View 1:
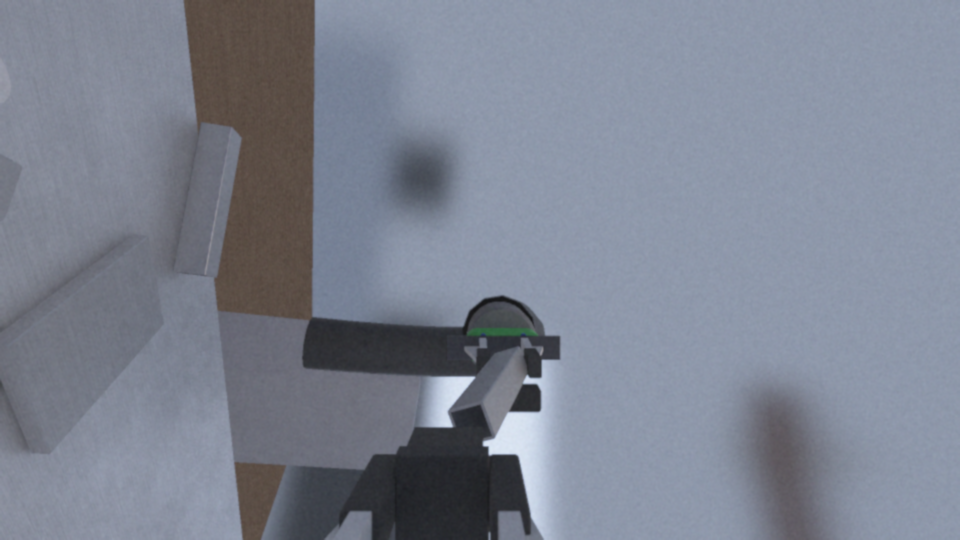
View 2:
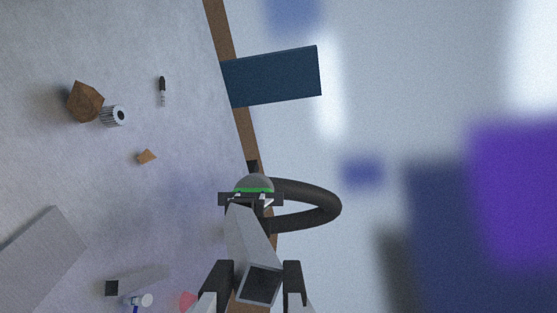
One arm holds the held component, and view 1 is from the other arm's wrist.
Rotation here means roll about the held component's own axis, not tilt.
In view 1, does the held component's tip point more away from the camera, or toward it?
Toward
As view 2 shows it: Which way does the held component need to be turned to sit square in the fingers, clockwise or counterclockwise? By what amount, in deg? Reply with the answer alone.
Counterclockwise, 21°
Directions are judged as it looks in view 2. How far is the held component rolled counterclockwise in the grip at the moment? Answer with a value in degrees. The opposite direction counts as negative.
-21
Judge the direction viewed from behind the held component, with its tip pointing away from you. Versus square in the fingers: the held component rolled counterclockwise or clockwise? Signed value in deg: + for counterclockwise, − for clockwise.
-21
